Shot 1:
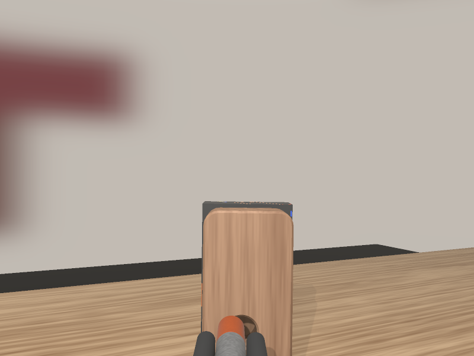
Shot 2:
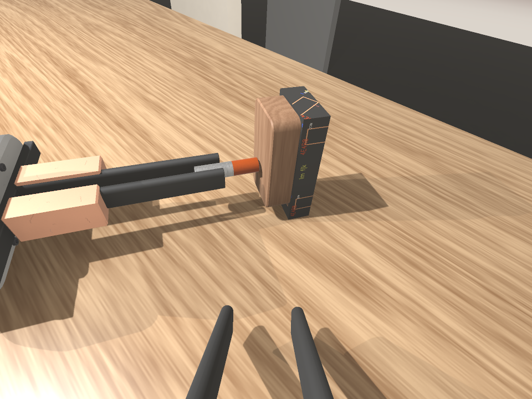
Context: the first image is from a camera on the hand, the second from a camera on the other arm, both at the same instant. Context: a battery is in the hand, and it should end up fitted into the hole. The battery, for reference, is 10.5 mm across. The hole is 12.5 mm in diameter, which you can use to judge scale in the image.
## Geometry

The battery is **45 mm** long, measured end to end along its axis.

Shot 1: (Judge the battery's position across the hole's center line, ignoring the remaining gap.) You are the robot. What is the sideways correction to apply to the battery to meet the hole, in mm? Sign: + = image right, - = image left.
+4.0 mm
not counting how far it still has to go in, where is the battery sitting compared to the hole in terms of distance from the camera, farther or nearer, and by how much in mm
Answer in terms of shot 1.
nearer, 1.7 mm
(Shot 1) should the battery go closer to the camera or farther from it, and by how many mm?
farther from the camera, 1.7 mm
